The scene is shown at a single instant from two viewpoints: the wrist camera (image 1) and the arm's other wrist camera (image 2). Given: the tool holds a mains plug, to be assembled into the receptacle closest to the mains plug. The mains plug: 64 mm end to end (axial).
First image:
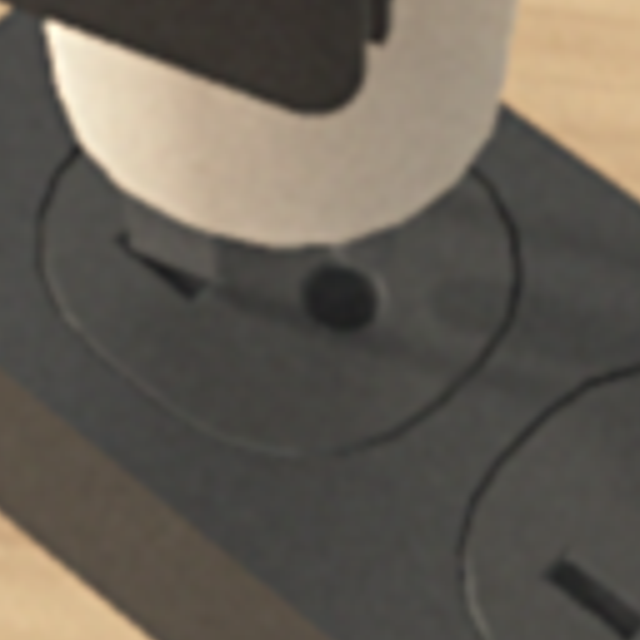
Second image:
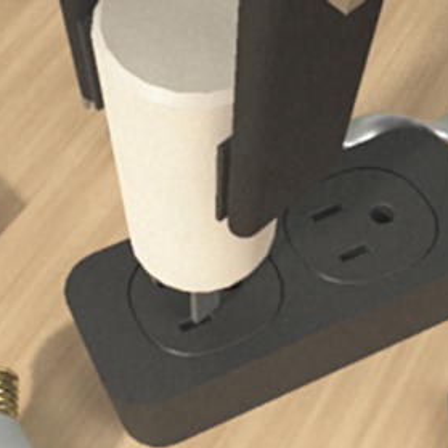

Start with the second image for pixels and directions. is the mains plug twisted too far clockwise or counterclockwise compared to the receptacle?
counterclockwise
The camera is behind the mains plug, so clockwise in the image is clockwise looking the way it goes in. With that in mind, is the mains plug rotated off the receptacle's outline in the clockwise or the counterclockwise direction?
It's rotated off in the counterclockwise direction.
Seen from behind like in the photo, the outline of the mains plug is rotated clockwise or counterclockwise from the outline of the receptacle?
counterclockwise
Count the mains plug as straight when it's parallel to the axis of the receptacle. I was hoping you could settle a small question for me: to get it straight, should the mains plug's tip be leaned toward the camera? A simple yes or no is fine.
Yes
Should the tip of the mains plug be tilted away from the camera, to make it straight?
No
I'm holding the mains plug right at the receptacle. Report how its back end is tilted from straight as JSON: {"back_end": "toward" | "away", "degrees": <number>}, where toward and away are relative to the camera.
{"back_end": "toward", "degrees": 6}
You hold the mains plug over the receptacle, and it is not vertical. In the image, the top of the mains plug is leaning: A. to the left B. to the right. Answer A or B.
B
